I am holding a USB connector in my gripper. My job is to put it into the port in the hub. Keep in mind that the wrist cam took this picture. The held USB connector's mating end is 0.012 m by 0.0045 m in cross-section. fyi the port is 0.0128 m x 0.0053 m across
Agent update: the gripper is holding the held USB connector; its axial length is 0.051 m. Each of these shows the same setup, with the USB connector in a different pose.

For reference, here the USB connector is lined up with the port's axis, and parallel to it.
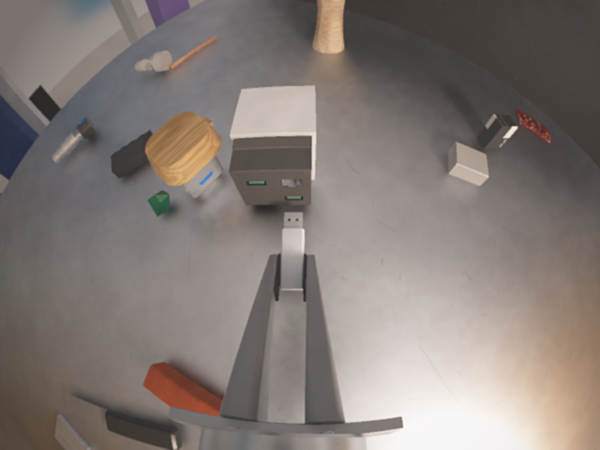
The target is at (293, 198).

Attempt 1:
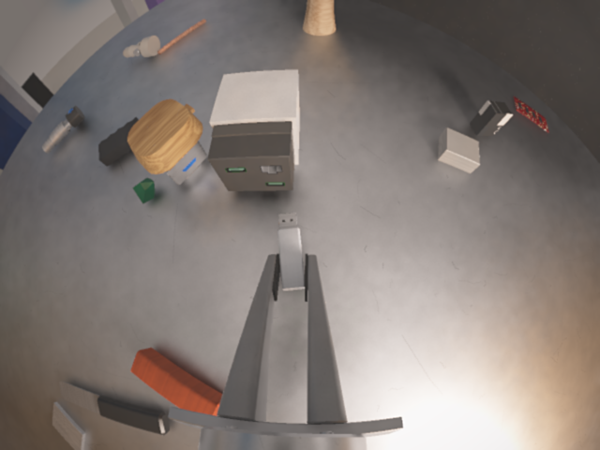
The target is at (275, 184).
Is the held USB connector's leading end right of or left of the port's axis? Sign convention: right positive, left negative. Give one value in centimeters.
0.9
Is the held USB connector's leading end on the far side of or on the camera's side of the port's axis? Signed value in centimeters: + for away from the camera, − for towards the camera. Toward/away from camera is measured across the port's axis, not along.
0.6
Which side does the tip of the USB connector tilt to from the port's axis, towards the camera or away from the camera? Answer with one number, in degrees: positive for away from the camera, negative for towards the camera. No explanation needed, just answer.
8.1
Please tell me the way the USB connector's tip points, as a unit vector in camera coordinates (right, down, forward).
[-0.11, -0.91, 0.39]

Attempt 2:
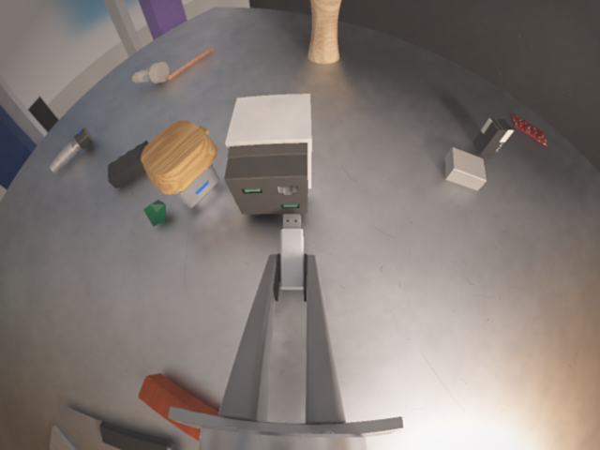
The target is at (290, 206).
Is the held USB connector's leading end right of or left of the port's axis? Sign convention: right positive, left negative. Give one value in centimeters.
0.1
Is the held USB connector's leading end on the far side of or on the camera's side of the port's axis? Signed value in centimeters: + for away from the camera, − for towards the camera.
0.3
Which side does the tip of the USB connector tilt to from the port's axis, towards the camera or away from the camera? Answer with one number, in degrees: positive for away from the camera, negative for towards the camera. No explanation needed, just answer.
3.5
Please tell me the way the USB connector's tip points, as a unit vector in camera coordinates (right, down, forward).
[-0.03, -0.89, 0.45]

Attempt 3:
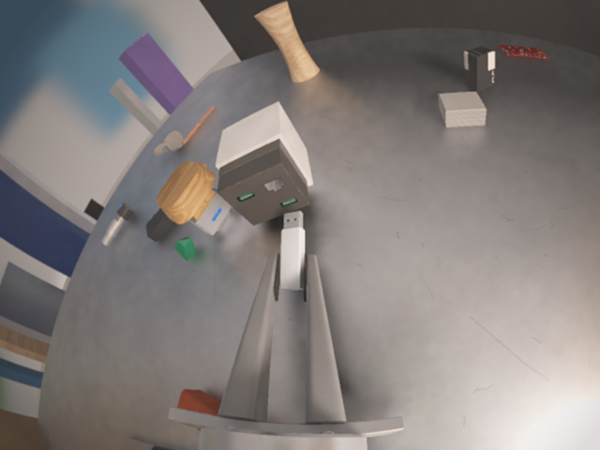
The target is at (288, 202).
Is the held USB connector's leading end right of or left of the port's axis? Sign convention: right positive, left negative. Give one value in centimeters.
0.2
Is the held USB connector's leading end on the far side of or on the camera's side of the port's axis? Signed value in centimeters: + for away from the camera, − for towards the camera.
-0.2
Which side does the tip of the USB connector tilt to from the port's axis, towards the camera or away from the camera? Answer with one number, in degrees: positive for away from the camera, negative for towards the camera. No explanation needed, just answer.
-13.5
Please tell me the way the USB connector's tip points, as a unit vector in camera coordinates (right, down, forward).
[0.00, -0.94, 0.34]

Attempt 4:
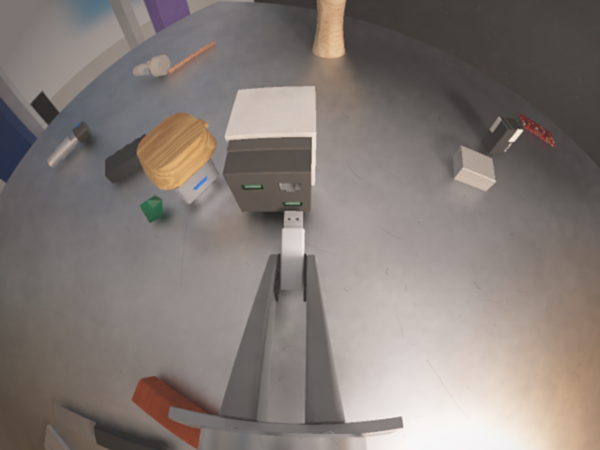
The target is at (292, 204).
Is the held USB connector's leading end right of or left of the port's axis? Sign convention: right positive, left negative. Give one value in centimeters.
0.1
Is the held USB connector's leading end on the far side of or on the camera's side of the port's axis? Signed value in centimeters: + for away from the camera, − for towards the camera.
0.5
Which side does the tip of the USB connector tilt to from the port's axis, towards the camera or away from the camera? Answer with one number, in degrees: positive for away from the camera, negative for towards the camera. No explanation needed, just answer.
-9.4
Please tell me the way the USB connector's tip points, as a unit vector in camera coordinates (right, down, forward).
[0.01, -0.97, 0.23]

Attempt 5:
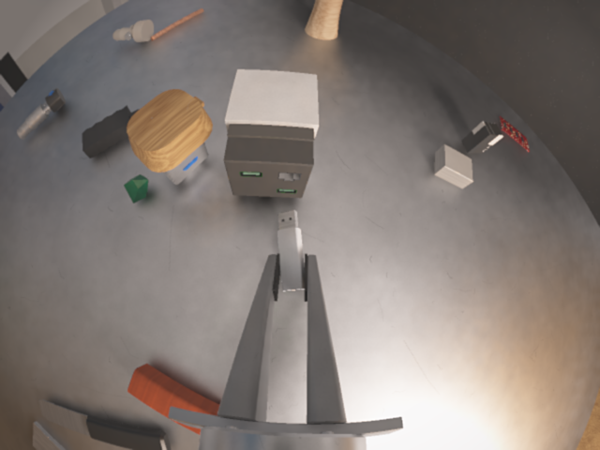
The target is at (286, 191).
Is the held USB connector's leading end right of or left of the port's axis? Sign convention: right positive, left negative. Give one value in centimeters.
0.1
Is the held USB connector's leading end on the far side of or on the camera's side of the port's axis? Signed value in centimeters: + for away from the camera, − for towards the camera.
0.6
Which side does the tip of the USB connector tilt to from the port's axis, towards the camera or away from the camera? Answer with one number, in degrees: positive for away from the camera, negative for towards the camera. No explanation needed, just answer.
-0.7
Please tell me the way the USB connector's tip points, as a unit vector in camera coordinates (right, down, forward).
[-0.11, -0.96, 0.25]

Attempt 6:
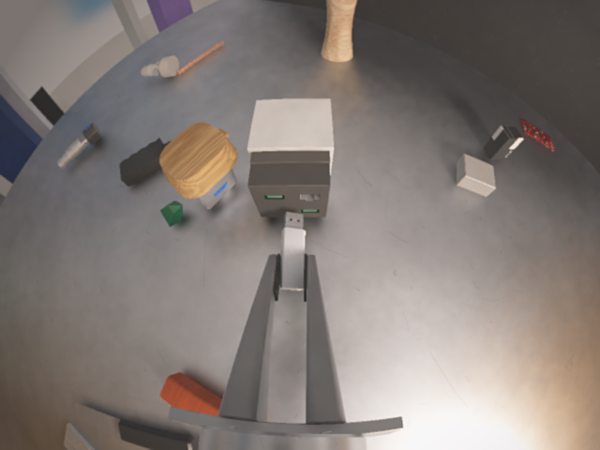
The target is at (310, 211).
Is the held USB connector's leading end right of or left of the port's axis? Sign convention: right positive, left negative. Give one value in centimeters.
-1.1
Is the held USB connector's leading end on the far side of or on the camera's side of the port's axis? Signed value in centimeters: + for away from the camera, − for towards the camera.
-0.5
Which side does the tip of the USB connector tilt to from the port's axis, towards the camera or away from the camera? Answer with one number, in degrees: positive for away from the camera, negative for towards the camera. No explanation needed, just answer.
1.8
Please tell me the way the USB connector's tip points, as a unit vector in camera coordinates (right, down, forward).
[0.01, -0.92, 0.38]

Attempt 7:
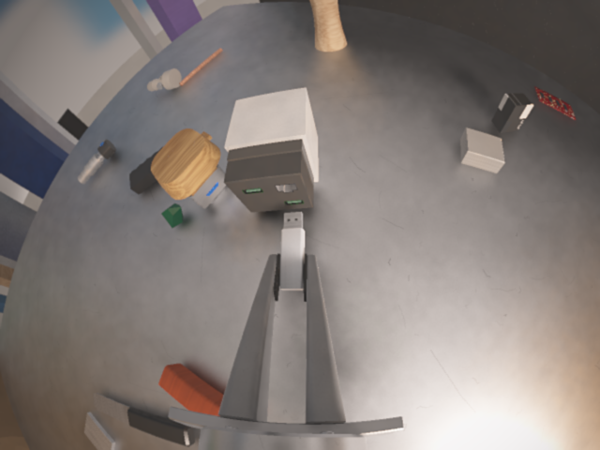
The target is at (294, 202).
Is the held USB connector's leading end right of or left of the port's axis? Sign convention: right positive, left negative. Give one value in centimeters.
0.0
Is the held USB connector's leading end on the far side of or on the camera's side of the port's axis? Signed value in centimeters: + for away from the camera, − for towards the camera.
-0.2
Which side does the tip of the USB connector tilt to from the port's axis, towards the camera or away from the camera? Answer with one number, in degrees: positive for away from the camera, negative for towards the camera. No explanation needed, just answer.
0.0
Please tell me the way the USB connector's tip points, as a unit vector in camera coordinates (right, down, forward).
[0.00, -0.94, 0.34]
